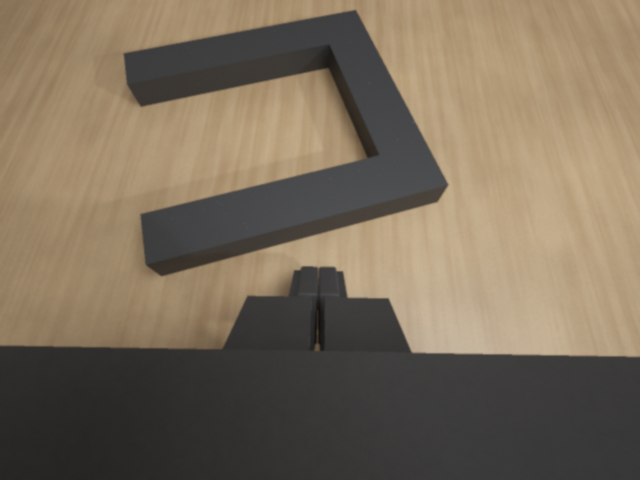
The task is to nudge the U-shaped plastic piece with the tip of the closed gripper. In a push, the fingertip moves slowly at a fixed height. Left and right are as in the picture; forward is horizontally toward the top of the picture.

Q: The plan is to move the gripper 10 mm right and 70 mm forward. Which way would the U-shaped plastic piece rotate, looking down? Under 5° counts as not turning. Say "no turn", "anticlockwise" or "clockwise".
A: anticlockwise

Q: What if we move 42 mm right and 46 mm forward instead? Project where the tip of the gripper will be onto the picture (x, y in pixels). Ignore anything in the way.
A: (414, 186)

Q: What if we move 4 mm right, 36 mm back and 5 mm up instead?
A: (331, 390)

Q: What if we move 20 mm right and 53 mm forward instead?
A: (364, 172)

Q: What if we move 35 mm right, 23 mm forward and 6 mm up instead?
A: (407, 226)

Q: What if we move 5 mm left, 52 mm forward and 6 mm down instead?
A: (307, 180)

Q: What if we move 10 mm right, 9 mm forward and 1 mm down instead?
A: (342, 267)
